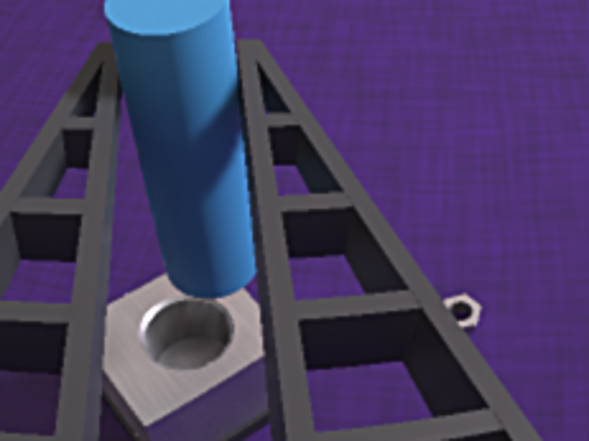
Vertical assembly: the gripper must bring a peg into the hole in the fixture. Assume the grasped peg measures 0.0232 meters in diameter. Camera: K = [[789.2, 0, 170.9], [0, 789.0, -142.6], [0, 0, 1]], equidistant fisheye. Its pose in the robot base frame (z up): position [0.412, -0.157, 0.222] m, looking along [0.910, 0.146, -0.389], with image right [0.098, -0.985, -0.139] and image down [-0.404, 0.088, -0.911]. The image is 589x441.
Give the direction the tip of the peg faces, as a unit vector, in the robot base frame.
[0.00, 0.00, -1.00]
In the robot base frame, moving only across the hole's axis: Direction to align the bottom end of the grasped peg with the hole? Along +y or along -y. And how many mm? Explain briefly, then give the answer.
Move right ≈ -10.4 mm, along [0.24, -0.97, 0.00]
Move farther from the camera ≈ 7.1 mm, along [0.97, 0.24, 0.00]
y: -10.4 × -0.97 + 7.1 × 0.24 = 11.8 mm
Answer: +y, 11.8 mm
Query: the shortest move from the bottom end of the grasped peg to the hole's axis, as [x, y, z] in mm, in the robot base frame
[4.4, 11.8, 0.0]
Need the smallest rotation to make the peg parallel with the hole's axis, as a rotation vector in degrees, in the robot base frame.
[0, 0, 0]
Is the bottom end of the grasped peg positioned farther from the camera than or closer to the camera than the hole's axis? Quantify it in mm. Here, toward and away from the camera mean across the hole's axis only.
closer, 7.1 mm
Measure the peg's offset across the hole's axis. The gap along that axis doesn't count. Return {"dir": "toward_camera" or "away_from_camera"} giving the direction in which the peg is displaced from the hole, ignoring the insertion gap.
{"dir": "toward_camera"}
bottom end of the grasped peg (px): [211, 262]
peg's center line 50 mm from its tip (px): [186, 119]
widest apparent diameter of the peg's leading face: 94 px
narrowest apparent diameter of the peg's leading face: 71 px
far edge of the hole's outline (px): [179, 298]
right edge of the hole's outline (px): [229, 322]
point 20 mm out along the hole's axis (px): [177, 293]
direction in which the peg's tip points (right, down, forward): [0.14, 0.91, 0.39]
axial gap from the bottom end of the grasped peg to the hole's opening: 40.4 mm
